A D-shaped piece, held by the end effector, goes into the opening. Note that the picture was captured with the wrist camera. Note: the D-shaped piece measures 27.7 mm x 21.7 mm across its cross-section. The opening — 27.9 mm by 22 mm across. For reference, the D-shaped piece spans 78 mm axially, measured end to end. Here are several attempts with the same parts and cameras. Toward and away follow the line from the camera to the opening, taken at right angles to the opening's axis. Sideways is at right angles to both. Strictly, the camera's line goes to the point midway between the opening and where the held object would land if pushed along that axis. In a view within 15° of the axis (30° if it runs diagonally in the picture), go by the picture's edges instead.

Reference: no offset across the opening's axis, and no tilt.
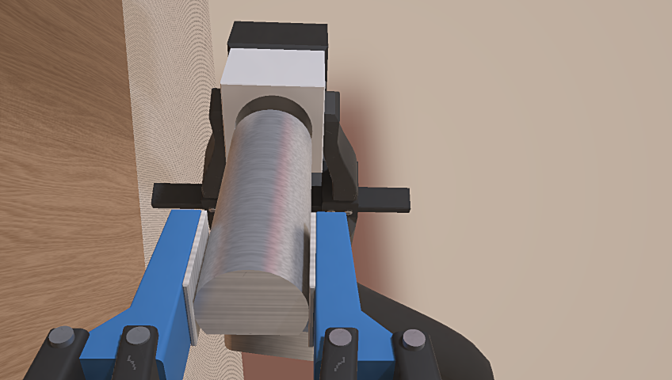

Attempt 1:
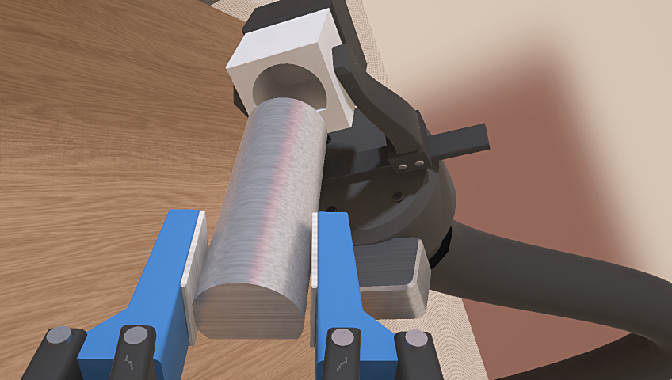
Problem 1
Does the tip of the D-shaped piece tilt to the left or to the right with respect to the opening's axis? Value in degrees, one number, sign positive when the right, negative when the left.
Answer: -4.2

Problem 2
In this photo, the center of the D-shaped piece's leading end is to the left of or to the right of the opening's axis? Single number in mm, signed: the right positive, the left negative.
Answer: 3

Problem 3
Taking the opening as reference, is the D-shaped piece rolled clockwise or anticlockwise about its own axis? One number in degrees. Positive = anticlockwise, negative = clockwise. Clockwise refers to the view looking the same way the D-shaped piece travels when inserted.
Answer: -15.1

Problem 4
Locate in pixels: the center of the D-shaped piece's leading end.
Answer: (286, 132)

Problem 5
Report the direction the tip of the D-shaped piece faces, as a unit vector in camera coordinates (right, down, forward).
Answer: [0.06, -0.66, 0.75]

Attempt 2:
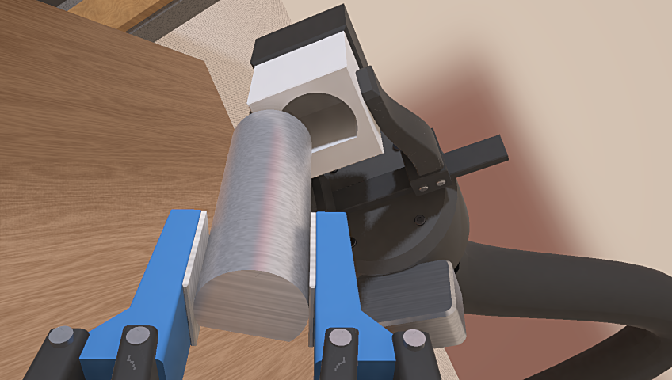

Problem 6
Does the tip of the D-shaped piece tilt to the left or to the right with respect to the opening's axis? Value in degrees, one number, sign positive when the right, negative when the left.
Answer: -0.2

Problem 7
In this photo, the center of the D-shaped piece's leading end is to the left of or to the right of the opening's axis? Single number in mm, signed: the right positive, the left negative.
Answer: -15

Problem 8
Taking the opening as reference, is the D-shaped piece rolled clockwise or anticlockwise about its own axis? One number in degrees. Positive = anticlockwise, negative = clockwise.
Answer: -38.4

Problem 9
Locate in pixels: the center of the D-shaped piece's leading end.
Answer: (271, 145)

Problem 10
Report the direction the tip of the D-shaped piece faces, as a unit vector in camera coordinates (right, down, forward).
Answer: [-0.02, -0.57, 0.82]

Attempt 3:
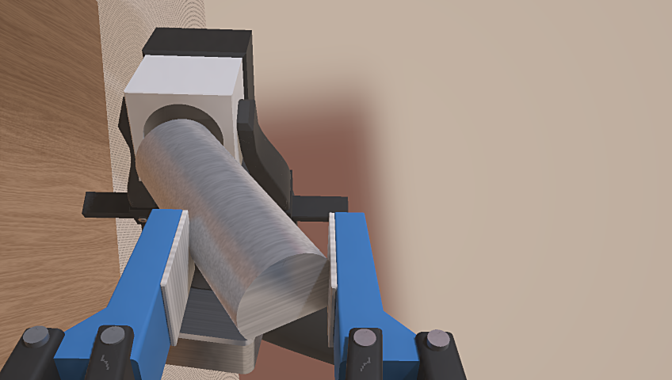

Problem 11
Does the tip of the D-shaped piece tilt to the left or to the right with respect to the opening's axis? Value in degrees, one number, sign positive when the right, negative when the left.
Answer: -27.8

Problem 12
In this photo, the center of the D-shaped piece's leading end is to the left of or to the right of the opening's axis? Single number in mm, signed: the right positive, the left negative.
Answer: 0

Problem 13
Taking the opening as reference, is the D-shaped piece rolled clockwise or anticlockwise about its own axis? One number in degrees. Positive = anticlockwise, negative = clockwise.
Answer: 0.0

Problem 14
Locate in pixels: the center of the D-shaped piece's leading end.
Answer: (176, 157)

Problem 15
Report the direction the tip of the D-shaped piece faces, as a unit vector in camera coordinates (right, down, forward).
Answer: [-0.53, -0.49, 0.69]

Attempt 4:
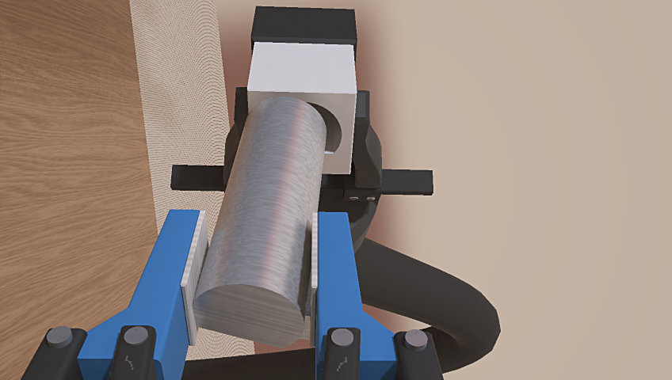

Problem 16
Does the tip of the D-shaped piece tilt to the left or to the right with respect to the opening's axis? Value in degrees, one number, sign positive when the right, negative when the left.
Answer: 4.5

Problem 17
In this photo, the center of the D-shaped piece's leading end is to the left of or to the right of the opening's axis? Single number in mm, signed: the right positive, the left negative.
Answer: -5

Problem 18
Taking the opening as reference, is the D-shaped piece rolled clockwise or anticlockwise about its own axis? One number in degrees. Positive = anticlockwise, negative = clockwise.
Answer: -17.6

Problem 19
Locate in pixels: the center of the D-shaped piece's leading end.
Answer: (286, 130)

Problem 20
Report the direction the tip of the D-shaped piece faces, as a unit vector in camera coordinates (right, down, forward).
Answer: [0.06, -0.66, 0.74]

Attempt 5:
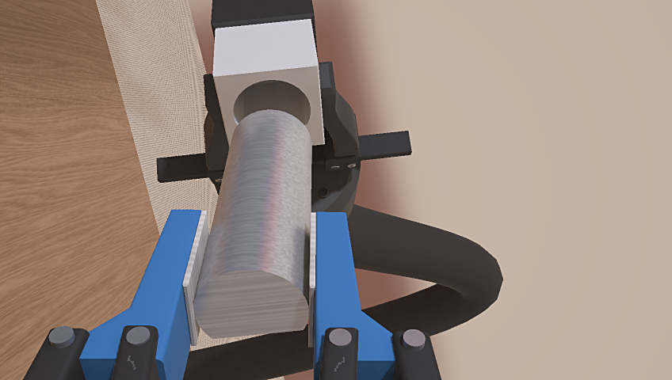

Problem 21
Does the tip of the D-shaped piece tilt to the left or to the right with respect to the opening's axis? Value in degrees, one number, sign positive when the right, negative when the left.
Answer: 5.2

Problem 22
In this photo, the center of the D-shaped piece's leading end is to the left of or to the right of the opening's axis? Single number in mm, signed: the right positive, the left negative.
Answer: -1

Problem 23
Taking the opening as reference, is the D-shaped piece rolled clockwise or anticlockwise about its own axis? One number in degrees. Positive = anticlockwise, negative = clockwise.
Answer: 3.3

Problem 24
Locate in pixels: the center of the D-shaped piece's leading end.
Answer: (271, 145)

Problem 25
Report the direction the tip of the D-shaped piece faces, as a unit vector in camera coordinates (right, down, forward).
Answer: [-0.02, -0.57, 0.82]

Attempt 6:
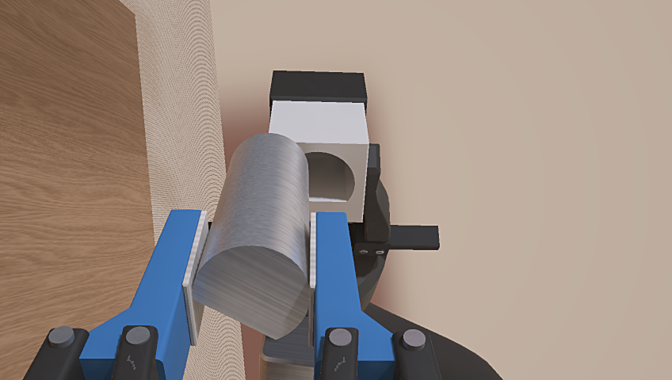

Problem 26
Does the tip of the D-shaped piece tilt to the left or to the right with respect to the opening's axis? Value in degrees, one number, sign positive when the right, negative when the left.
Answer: -0.4

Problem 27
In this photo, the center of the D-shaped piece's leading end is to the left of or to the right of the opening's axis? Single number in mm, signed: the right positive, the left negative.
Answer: -18

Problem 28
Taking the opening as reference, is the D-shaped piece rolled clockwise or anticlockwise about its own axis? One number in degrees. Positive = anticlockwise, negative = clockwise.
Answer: -31.6

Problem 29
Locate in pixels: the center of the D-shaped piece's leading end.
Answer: (269, 169)

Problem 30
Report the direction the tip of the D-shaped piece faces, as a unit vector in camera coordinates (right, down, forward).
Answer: [-0.05, -0.41, 0.91]

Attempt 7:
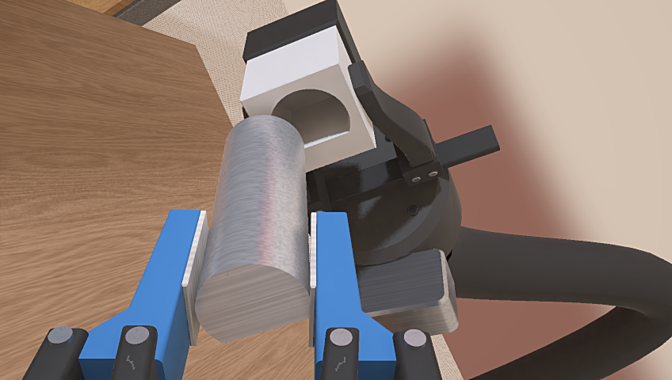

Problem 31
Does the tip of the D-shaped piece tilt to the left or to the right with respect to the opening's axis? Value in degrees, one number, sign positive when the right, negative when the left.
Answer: -1.3

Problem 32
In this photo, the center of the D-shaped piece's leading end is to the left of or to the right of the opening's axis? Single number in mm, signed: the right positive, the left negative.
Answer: -15

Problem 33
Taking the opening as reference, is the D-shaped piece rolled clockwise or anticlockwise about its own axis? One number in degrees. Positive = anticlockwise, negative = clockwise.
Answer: -3.2

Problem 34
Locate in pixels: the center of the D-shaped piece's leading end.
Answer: (264, 150)

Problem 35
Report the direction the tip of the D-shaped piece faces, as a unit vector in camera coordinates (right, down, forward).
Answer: [-0.06, -0.54, 0.84]
